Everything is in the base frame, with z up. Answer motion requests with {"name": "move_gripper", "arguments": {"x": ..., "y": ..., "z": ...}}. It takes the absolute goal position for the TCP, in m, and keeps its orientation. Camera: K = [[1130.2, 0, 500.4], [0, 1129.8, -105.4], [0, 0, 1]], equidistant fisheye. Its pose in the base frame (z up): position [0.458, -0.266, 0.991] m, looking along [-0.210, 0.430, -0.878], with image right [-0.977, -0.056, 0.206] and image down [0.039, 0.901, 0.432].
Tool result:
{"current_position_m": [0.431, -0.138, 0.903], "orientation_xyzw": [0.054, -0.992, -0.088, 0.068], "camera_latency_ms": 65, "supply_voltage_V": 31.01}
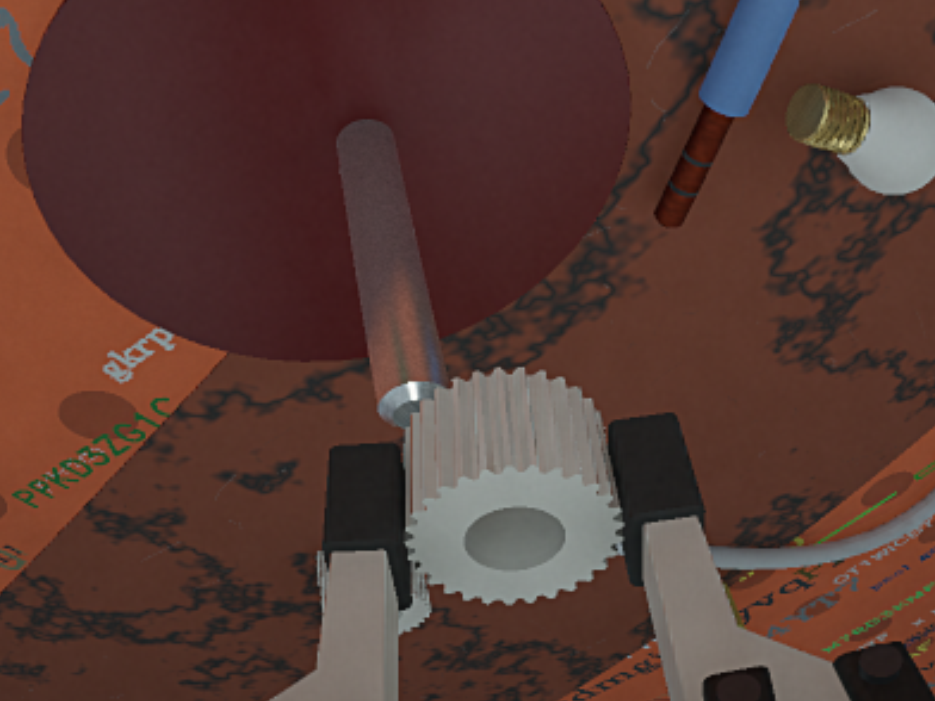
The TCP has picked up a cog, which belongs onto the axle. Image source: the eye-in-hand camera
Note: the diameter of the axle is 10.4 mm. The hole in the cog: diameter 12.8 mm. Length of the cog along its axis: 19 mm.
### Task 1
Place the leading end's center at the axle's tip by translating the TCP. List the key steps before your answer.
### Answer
Now at [0.431, -0.138, 0.903]
Move by [0.012, -0.004, -0.003]
x: 0.431 + 0.012 = 0.443
y: -0.138 - 0.004 = -0.142
z: 0.903 - 0.003 = 0.900
Answer: {"name": "move_gripper", "arguments": {"x": 0.443, "y": -0.142, "z": 0.900}}

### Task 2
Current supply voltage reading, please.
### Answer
31.01 V
